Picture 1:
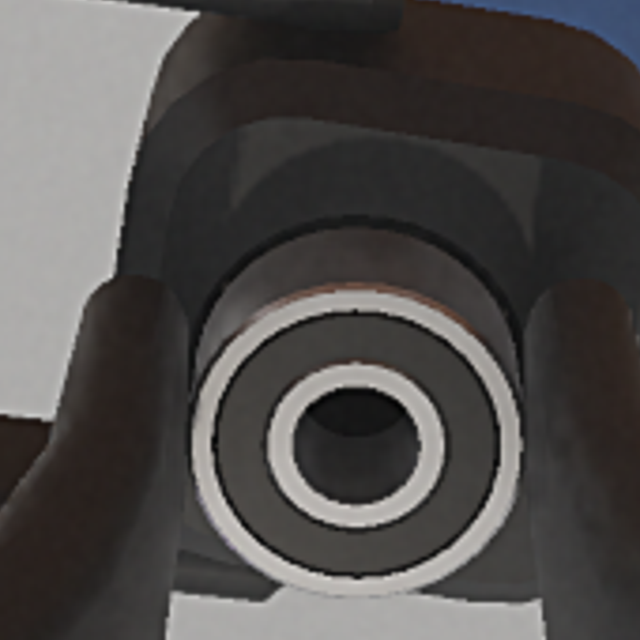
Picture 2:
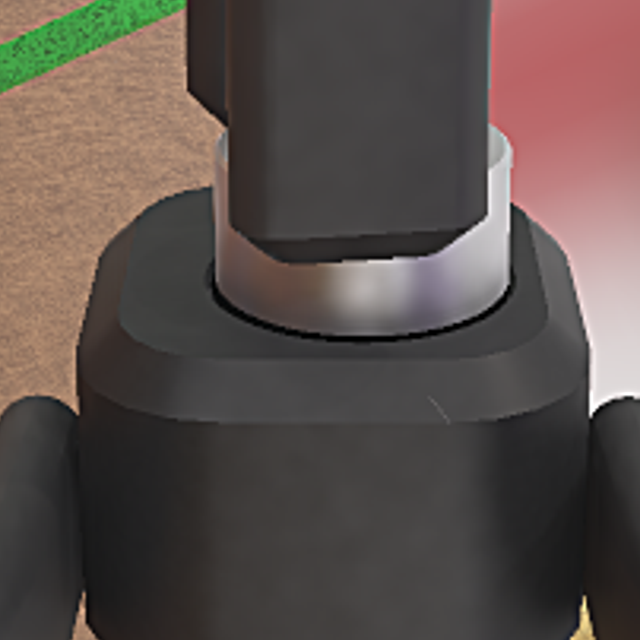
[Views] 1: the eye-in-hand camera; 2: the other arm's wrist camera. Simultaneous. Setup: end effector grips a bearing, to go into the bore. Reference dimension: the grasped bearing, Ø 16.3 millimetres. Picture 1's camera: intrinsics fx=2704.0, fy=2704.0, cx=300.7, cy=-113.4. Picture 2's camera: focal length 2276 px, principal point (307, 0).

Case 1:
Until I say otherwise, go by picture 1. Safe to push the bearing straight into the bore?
Yes. It's lined up and straight, so slide it straight in.
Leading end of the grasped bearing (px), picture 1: (356, 380)
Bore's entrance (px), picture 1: (357, 377)
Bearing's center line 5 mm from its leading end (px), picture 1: (356, 421)
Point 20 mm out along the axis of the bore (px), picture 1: (356, 562)
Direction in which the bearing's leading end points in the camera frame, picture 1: [0.02, -0.22, 0.97]
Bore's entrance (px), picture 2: (359, 276)
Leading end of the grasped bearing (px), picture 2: (361, 274)
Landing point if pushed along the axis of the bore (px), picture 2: (361, 276)
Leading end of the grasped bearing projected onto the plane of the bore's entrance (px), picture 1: (356, 379)
